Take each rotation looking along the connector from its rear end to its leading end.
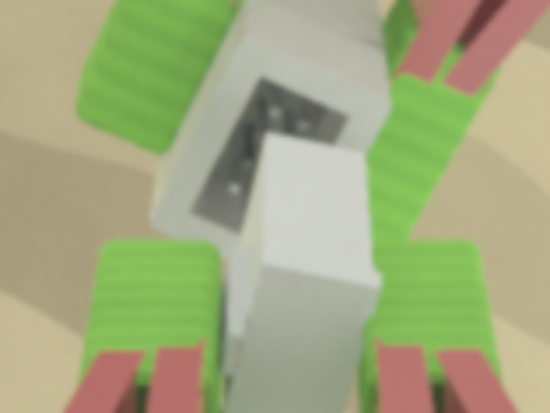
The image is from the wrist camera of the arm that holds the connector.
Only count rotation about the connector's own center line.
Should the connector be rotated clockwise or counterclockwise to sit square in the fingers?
Counterclockwise
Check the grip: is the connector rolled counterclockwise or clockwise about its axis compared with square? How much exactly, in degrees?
Clockwise, 13°
